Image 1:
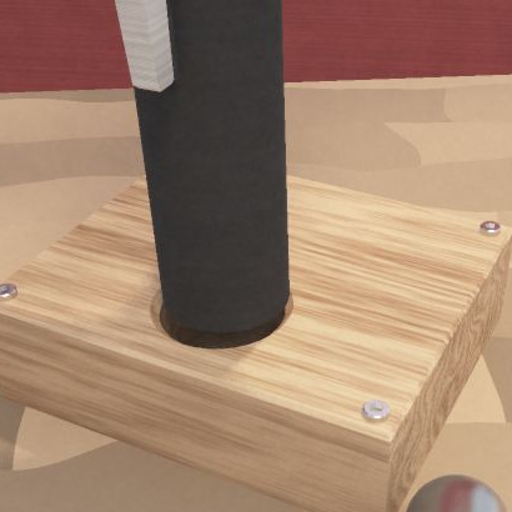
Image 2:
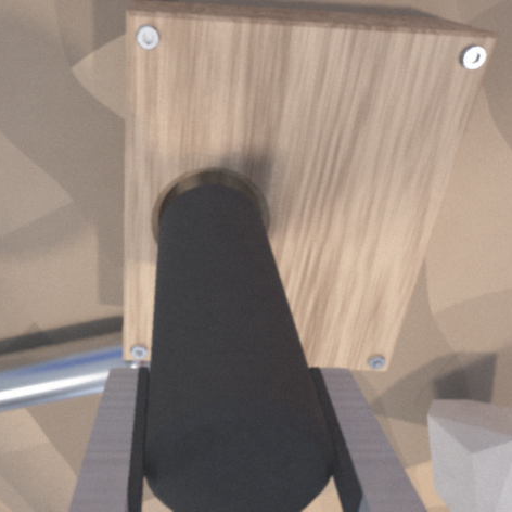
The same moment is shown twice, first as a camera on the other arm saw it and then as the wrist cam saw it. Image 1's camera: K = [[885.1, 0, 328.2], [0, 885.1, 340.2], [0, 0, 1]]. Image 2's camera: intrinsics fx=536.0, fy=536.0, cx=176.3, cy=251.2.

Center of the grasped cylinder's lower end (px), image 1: [227, 300]
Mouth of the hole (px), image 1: [222, 304]
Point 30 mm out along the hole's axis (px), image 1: [212, 193]
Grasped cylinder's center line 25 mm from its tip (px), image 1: [219, 209]
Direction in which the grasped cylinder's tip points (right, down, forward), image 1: [-0.01, 0.78, 0.62]
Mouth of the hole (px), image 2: [210, 223]
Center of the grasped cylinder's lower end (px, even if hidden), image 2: [210, 229]
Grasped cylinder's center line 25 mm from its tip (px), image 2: [216, 276]
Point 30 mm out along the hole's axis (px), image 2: [217, 279]
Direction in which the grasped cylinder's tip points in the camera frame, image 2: [0.00, -0.50, 0.87]
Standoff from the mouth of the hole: 1.4 mm
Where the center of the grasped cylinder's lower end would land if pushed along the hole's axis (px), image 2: [210, 227]
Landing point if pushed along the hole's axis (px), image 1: [227, 305]
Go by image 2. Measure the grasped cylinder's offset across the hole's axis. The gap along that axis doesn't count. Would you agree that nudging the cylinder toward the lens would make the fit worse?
No
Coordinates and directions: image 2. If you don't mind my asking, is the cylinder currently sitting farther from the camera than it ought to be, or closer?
farther
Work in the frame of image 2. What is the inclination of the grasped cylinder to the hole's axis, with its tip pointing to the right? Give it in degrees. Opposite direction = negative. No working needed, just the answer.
0.0
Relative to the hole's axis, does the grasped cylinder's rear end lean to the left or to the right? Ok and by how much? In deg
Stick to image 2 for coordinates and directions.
0.0 deg
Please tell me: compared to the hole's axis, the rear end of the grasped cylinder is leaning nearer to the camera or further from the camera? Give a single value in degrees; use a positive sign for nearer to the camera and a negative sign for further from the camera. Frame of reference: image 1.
0.0
